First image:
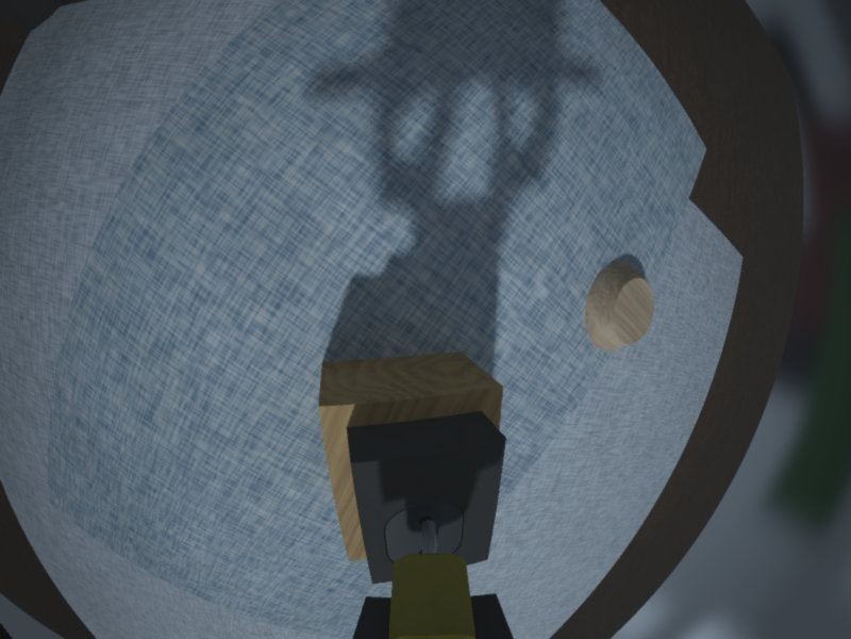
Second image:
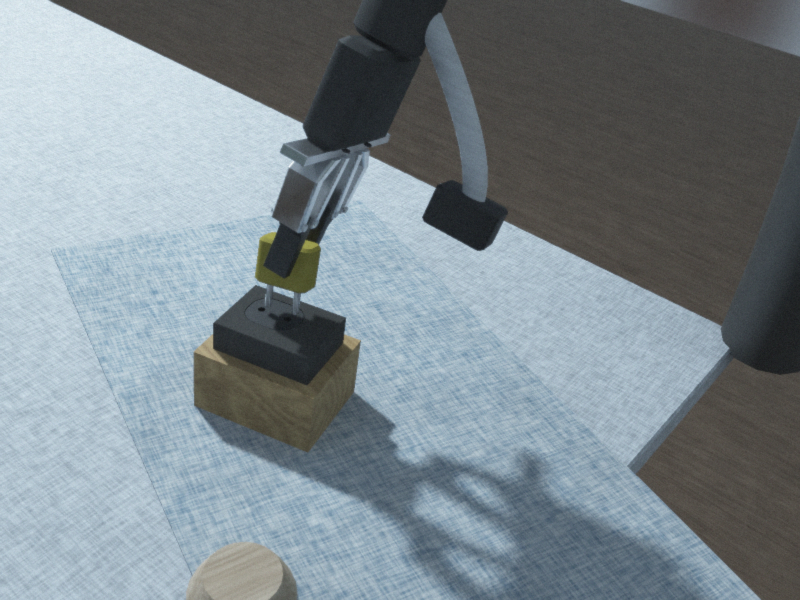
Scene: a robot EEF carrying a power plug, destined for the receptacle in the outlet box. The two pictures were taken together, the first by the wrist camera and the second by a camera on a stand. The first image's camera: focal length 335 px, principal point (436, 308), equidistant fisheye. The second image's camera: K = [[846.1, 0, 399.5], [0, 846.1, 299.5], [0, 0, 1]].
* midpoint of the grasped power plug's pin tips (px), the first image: (429, 539)
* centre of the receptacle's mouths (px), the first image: (425, 537)
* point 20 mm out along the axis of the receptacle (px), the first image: (441, 578)
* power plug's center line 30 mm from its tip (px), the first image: (431, 613)
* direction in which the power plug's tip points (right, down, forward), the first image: [-0.04, -0.24, 0.97]
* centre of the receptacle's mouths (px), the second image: (274, 314)
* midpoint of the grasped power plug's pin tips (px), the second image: (281, 310)
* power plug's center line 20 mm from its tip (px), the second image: (285, 280)
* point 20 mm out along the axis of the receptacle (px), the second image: (276, 288)
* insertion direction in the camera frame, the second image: [-0.13, 0.82, 0.56]
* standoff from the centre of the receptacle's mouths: 5.0 mm
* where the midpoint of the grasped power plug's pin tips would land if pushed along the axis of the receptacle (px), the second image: (280, 316)
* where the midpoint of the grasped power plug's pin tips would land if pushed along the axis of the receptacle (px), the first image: (425, 529)
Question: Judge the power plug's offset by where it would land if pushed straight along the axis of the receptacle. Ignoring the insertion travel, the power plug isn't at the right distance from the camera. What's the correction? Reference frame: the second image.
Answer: Move it farther from the camera.
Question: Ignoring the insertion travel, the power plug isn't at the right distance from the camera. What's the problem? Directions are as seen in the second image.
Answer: It's too close to the camera.
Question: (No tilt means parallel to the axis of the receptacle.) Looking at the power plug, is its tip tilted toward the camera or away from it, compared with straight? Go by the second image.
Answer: toward
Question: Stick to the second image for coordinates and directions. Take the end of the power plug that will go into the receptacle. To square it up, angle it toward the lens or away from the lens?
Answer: Away from the lens
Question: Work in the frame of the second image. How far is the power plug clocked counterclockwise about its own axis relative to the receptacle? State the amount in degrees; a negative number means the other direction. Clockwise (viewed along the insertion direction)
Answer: 1.6
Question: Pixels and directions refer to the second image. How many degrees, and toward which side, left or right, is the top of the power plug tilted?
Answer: 4.1 degrees, right
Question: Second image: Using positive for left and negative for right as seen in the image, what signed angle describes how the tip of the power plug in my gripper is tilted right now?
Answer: 4.1°
